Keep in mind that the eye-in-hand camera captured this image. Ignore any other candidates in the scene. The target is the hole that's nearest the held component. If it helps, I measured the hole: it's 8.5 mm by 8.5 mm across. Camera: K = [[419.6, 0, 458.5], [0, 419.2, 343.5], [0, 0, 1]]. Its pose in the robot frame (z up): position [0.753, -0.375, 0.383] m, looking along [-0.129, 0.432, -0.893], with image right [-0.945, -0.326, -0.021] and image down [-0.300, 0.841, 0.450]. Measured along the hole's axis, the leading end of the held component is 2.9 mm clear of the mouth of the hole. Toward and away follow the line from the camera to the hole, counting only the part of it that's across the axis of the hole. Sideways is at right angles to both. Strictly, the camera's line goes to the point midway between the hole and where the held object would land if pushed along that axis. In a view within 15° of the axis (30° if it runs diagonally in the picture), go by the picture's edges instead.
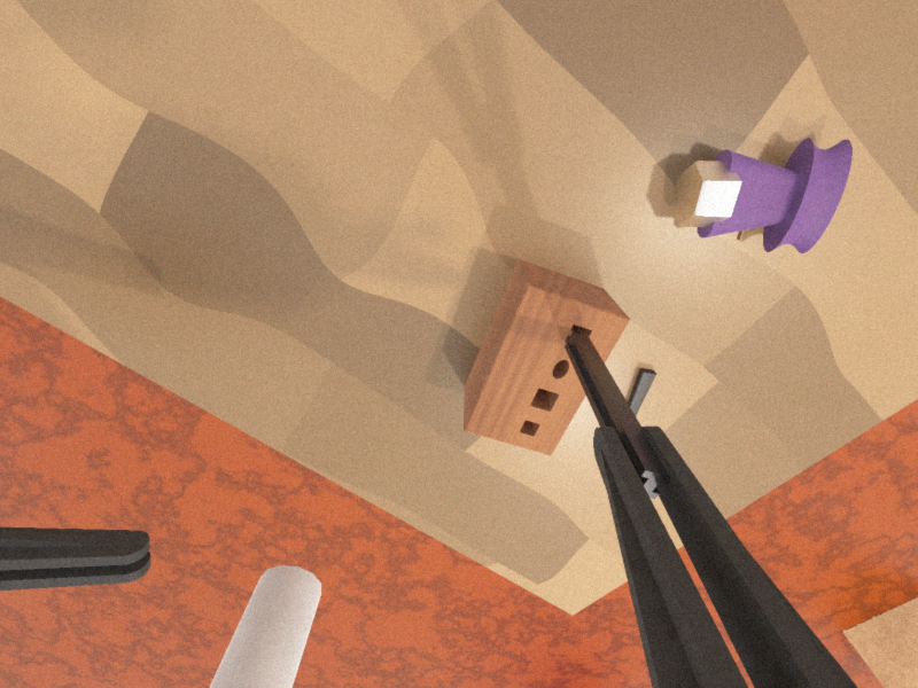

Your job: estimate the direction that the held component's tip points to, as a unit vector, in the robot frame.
[0.00, 0.00, -1.00]
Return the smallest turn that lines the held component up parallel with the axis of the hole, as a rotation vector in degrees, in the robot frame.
[0, 0, 0]
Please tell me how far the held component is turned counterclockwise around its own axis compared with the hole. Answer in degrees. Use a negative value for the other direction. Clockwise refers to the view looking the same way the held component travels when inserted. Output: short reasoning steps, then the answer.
Across its tip, its midline runs from (572, 349) to (581, 334)
Matched to the hole, that would run from (572, 349) to (580, 334)
So it's rolled about 2° clockwise
So: -2
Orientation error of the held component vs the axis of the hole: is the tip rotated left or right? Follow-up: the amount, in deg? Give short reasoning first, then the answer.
Tip at (576, 341)
50 mm back along its center line: (614, 415)
If it were straight, that would be at (614, 415)
The difference has a component of 0.0 px right
At about 3.42 px/mm, that's 0.0 / 3.42 = 0.0 mm
Its rear end leans asin(0.0 / 50) = 0° that way
So: 0 degrees
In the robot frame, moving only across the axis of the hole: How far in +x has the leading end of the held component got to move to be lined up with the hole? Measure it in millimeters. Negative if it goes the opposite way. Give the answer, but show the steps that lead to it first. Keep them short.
Move right ≈ 1.7 mm, along [-0.64, -0.77, 0.00]
Move away from the camera ≈ -0.3 mm, along [-0.77, 0.64, 0.00]
x: 1.7 × -0.64 + -0.3 × -0.77 = -0.9 mm
So: -0.9
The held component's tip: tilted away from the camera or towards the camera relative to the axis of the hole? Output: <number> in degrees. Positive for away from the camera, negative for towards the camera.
0
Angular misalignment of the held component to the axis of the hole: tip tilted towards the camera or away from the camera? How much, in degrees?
0 degrees
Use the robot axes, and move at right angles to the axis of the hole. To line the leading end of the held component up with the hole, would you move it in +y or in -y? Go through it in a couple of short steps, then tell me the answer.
Move right ≈ 1.7 mm, along [-0.64, -0.77, 0.00]
Move away from the camera ≈ -0.3 mm, along [-0.77, 0.64, 0.00]
y: 1.7 × -0.77 + -0.3 × 0.64 = -1.5 mm
So: -y
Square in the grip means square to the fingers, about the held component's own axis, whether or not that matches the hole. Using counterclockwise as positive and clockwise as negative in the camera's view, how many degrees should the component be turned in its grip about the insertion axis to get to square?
+23°
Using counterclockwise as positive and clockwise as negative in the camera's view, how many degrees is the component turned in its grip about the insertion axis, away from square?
-23°
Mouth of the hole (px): (578, 336)
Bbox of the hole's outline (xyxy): [565, 324, 591, 347]
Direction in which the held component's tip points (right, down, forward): [0.02, -0.45, 0.89]
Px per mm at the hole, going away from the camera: 2.1
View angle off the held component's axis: 30 degrees
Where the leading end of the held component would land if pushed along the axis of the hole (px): (575, 338)
